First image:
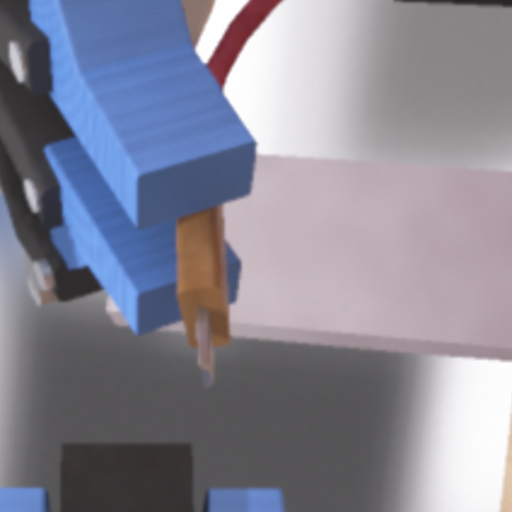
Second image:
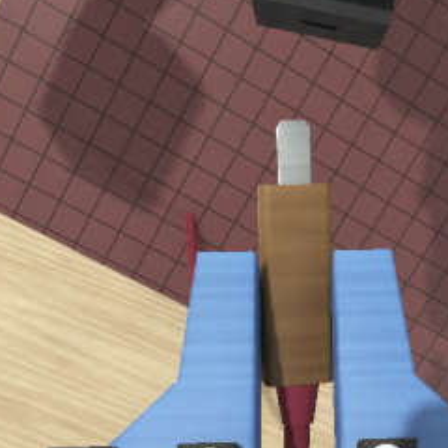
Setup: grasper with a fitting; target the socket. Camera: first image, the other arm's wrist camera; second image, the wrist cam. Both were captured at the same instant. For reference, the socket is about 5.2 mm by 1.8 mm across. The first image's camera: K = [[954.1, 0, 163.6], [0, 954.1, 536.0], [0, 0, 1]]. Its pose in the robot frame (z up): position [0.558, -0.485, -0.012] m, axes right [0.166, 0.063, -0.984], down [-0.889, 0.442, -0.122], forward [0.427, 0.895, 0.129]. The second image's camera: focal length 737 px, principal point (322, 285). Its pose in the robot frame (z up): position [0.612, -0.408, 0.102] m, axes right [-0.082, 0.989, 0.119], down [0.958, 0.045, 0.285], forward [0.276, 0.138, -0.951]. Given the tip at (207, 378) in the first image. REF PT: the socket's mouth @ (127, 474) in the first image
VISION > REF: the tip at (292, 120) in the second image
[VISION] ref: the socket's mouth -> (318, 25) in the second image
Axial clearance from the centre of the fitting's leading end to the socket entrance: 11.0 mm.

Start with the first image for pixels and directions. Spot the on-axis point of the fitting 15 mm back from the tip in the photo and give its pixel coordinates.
(203, 279)
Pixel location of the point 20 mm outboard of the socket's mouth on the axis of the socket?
(126, 311)
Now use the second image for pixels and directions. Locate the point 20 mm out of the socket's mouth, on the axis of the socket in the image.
(288, 185)
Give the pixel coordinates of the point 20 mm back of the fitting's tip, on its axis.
(295, 266)
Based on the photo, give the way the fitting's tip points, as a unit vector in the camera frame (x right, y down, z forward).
[-0.01, -0.99, -0.11]
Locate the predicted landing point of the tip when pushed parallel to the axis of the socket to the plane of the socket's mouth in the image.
(307, 39)
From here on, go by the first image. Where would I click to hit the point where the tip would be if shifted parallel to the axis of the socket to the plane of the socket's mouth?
(209, 470)
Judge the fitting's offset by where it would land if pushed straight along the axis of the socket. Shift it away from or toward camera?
Away
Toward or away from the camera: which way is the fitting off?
Toward the camera
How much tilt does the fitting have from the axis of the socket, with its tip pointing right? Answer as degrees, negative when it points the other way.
0
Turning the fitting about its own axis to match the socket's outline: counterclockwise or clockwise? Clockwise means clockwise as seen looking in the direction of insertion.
Counterclockwise
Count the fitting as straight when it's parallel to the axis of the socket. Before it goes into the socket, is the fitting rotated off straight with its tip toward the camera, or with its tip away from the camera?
It's rotated with its tip toward the camera.
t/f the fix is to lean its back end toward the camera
true
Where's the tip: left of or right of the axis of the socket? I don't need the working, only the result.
Right
